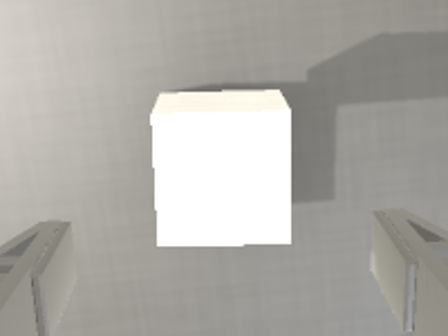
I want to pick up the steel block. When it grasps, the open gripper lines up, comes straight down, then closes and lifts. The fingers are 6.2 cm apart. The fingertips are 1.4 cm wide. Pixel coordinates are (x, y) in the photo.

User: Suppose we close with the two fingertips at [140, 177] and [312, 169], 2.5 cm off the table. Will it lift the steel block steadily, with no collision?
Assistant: Yes.
